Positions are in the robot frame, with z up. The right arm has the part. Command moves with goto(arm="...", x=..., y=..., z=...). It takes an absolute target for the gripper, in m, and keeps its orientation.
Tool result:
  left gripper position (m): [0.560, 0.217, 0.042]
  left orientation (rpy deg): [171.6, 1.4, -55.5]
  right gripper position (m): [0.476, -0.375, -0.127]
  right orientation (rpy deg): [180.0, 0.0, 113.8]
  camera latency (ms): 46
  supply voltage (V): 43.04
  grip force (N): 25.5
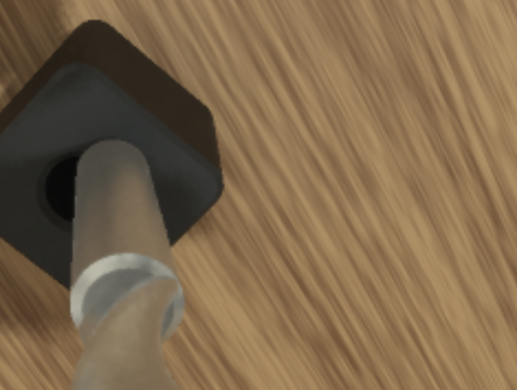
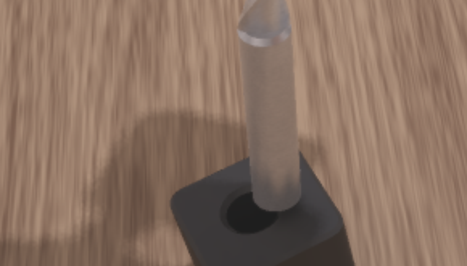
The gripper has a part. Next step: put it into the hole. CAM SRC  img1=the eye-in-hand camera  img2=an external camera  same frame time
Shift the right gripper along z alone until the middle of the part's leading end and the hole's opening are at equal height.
goto(arm="right", x=0.476, y=-0.375, z=-0.128)
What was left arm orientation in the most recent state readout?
[171.6, 1.4, -55.5]
